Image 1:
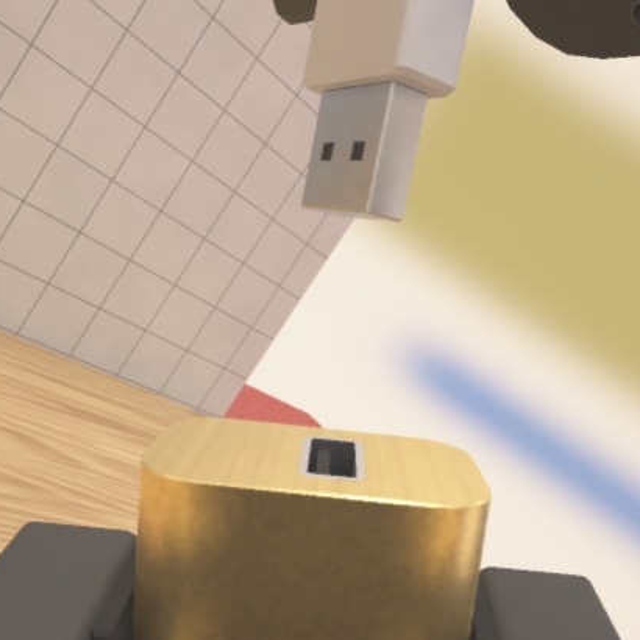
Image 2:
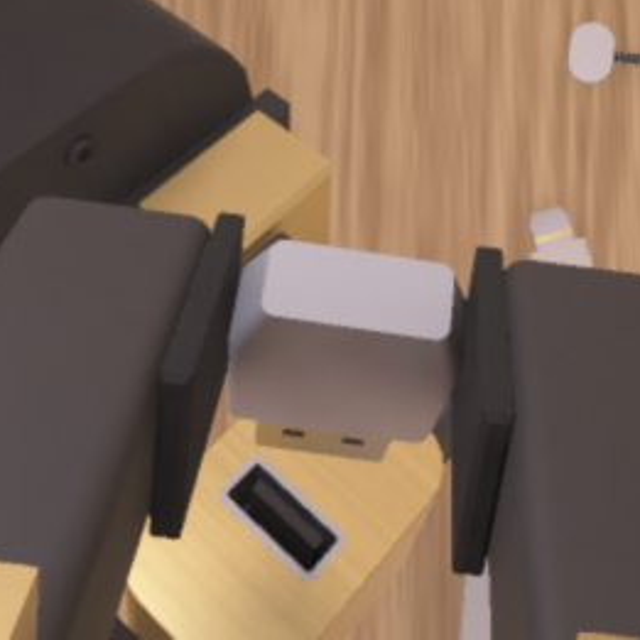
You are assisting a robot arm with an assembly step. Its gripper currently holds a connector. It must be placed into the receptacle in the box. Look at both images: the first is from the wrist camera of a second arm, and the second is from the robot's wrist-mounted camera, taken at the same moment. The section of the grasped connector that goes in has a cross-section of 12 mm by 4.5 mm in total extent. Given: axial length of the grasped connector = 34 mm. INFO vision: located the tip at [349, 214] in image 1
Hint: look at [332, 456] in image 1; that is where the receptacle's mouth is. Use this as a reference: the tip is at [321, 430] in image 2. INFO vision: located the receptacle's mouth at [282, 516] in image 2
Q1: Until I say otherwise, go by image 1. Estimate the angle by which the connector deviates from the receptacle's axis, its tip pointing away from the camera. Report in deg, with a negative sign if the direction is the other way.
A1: -3

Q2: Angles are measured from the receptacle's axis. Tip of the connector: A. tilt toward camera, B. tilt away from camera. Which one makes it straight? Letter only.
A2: B

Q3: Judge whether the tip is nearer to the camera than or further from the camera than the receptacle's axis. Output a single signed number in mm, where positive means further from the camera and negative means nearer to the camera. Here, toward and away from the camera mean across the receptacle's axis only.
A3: 1.7

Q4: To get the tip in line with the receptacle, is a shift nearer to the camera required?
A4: Yes

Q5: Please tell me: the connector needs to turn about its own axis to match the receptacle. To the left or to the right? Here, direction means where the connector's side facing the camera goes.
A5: Left

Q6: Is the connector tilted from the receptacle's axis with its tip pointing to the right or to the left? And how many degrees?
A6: Left, 5 deg

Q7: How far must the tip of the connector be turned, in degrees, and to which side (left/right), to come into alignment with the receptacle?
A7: 5 degrees, right

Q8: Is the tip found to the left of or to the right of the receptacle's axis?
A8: Left

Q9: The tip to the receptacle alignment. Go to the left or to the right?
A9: Right

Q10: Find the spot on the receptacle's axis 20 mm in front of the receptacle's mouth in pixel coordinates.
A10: [353, 266]

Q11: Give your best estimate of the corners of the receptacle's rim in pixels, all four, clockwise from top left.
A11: [311, 438], [355, 442], [357, 478], [306, 473]

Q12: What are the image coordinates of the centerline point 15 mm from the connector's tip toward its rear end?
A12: [379, 59]

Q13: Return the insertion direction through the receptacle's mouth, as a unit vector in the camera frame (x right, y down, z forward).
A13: [-0.10, 0.97, 0.22]

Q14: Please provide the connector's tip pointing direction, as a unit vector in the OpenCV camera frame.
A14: [-0.20, 0.97, 0.16]

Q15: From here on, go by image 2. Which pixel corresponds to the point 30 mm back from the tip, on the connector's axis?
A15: [353, 310]

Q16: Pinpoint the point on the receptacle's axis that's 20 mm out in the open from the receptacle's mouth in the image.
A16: [297, 445]

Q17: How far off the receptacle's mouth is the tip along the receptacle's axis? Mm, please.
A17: 25.0 mm

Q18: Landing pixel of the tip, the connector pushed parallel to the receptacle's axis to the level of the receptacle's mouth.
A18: [299, 521]

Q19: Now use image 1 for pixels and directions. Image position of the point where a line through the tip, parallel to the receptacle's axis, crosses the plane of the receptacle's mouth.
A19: [324, 451]
